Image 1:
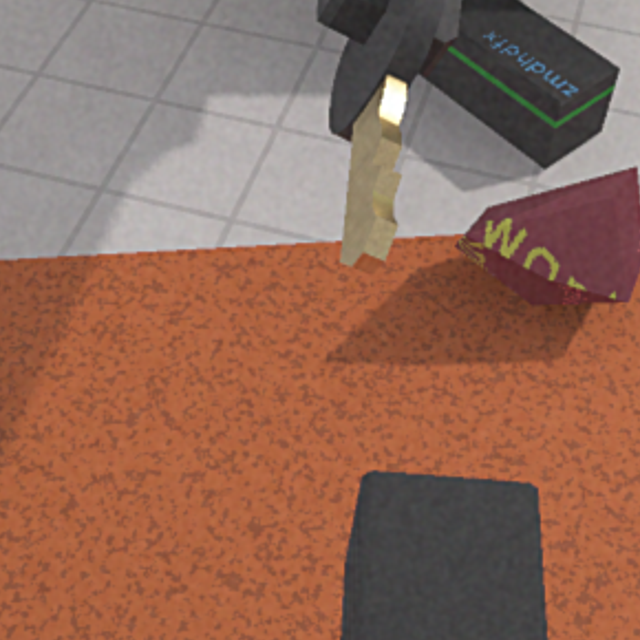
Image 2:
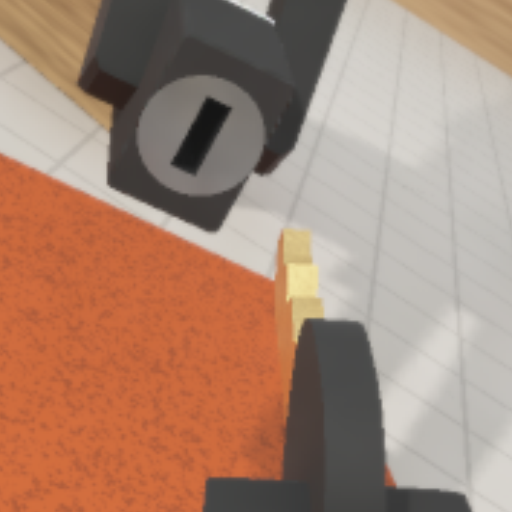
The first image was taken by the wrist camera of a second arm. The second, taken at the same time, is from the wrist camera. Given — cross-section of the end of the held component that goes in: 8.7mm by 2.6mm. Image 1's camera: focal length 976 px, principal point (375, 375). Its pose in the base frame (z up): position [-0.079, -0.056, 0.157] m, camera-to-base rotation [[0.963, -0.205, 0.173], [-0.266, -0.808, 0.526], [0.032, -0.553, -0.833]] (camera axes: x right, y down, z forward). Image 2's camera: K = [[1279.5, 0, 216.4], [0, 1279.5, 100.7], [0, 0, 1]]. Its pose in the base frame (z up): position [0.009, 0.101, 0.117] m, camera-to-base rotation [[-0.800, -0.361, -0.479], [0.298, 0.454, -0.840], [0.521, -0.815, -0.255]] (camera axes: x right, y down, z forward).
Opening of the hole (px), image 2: (201, 136)
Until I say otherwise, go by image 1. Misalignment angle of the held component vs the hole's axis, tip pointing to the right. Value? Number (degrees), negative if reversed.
-1
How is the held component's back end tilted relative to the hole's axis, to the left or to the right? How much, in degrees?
Right, 1°
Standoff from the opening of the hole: 28.4 mm
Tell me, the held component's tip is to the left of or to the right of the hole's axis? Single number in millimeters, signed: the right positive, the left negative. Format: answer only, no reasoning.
-7.1
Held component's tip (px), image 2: (290, 252)
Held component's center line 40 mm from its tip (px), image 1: (385, 34)
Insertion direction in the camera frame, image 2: [-0.05, -0.31, 0.95]
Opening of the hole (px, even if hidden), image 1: (433, 526)
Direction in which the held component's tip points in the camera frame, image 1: [-0.05, 0.81, -0.59]
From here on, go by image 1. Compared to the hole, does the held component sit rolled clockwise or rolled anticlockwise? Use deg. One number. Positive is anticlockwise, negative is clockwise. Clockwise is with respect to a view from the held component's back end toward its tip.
23
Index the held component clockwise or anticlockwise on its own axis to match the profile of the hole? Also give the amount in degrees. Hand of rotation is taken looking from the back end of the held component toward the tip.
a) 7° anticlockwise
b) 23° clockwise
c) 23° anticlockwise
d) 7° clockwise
b
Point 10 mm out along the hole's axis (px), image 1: (433, 430)
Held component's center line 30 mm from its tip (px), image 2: (316, 442)
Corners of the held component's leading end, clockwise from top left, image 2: (278, 239), (305, 241), (302, 266), (275, 264)
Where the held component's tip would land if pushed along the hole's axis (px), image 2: (264, 148)
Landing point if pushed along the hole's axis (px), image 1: (355, 511)
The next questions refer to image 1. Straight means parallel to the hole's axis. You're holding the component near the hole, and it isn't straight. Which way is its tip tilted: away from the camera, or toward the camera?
toward
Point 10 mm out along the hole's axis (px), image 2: (204, 168)
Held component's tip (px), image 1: (368, 263)
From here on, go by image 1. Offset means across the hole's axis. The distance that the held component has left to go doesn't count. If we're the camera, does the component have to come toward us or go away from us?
away from us
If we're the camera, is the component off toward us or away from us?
toward us
